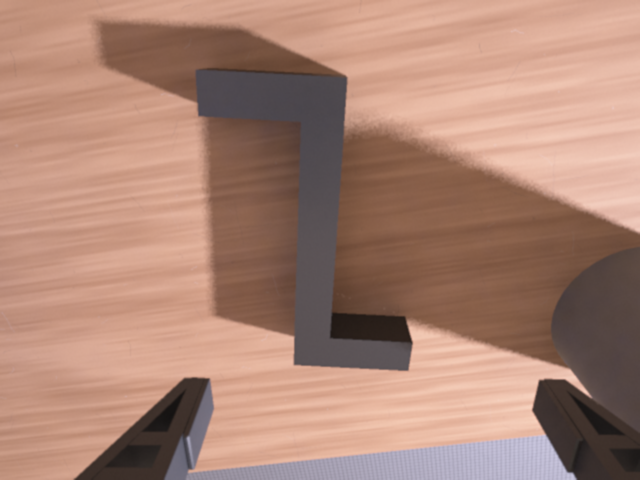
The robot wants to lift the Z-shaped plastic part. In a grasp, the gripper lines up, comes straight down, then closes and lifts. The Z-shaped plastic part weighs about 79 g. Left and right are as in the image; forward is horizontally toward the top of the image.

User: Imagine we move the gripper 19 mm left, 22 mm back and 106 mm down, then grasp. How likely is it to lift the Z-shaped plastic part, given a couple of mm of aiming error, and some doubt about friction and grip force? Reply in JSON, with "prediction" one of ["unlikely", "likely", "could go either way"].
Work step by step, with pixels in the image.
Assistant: Open fingertips: [231, 270] and [388, 269]
Their height above the table: 14 mm
Way in: clear.
The fingers overlap it by 10 mm from their tips.
Width at the pads: 17 mm
Once gripped, the pads press on it head-on.
Weight: about 79 g
Center of mass: [317, 231], 19 mm horizontally from the middle of where it's gripped
The pads can hold that.
Answer: {"prediction": "likely"}

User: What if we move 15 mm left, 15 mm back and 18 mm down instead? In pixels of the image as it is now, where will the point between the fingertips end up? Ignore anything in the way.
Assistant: [312, 388]

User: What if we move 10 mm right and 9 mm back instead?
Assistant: [411, 422]
